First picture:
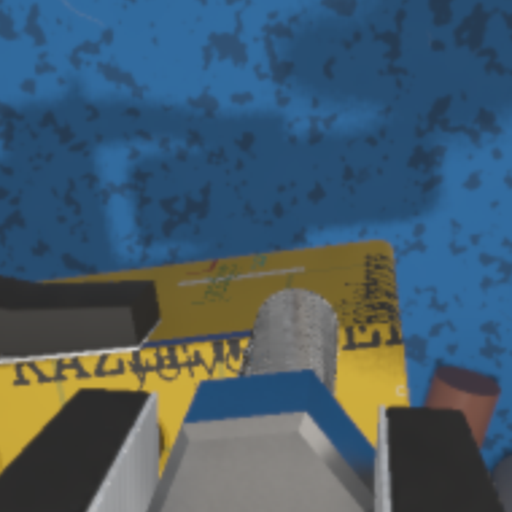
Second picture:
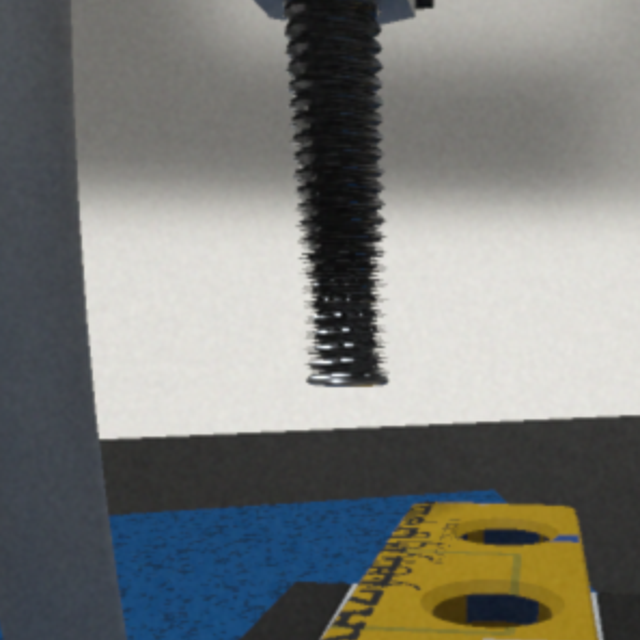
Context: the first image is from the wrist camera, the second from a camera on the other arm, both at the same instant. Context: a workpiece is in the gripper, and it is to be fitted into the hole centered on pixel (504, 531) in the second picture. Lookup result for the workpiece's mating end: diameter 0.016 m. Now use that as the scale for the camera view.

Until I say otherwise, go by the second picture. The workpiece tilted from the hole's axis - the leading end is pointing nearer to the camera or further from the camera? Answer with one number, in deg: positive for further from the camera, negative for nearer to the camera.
0.0
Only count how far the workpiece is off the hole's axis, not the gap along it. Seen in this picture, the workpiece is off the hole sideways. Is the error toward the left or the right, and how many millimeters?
Toward the left, 29 mm
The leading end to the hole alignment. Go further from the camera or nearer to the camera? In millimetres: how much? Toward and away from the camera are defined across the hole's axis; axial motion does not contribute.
Nearer, 9 mm
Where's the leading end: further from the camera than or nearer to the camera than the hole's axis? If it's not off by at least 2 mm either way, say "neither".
Further
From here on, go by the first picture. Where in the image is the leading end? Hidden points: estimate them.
[296, 328]
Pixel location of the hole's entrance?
[301, 425]
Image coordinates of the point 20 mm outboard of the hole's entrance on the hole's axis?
[295, 463]
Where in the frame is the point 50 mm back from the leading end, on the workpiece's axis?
[274, 436]
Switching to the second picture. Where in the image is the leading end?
[348, 383]
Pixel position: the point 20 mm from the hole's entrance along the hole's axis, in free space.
[507, 423]
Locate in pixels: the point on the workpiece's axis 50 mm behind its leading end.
[334, 68]
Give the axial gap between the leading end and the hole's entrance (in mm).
26 mm
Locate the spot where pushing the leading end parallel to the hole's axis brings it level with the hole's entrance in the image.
[353, 520]
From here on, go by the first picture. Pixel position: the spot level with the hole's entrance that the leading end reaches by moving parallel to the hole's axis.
[304, 291]
